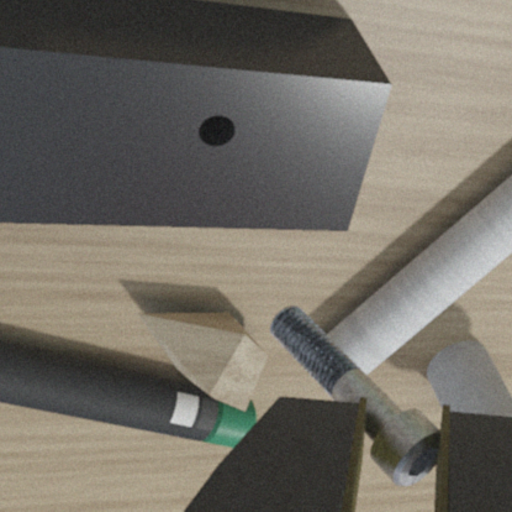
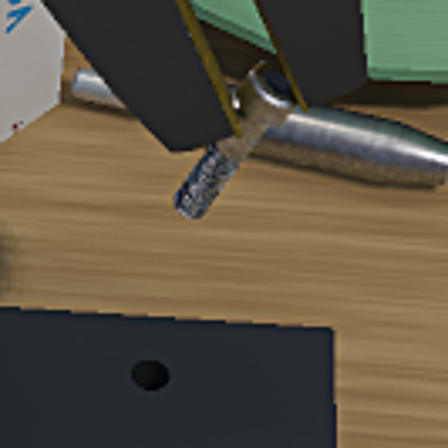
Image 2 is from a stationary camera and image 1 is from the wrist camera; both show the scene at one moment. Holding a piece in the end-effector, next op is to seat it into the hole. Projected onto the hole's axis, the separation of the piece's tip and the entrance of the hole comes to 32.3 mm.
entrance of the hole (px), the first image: (217, 131)
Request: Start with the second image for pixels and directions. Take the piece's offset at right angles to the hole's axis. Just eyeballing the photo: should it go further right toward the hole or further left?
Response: It should go further left.
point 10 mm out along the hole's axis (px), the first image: (232, 177)
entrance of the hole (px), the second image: (150, 375)
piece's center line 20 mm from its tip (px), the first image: (411, 450)
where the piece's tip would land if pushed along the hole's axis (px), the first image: (226, 146)
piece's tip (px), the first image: (285, 320)
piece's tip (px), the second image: (187, 206)
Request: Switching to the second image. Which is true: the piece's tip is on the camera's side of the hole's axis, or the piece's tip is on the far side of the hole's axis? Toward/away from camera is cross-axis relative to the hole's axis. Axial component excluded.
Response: camera's side
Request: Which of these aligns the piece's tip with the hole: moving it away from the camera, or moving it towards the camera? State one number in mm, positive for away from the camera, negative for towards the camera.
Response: 2.0
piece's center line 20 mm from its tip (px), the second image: (271, 91)
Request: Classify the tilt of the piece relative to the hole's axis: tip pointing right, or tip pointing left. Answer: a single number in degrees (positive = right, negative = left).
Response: -21
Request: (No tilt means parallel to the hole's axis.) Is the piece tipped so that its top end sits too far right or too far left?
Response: right
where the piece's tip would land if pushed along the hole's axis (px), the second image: (164, 390)
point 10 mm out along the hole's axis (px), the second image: (157, 319)
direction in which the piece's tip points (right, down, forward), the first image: [-0.65, -0.53, 0.54]
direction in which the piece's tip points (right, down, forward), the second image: [-0.39, 0.67, 0.64]
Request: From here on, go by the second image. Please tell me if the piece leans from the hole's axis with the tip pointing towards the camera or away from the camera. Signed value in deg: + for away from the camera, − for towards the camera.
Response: -5
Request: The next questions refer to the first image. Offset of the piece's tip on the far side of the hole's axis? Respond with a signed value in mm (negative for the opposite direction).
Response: 2.6
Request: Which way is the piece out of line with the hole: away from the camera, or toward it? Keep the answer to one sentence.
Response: It is out of line away from the camera.
